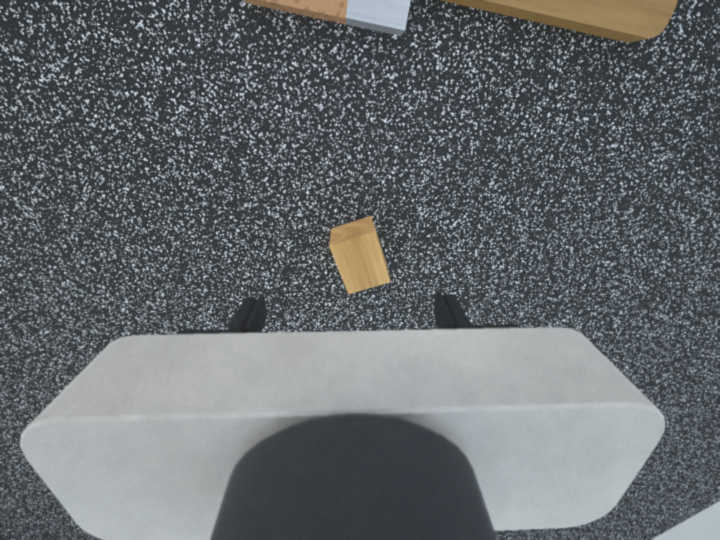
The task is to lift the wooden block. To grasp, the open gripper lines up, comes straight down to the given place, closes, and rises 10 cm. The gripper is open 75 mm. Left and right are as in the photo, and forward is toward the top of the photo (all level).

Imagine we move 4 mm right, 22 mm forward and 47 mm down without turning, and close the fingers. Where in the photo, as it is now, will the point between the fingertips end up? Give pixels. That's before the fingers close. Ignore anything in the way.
(357, 221)

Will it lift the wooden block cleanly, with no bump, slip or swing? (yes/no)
no

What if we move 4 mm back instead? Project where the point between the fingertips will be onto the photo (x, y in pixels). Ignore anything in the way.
(350, 310)

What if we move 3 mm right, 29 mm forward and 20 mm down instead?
(355, 227)
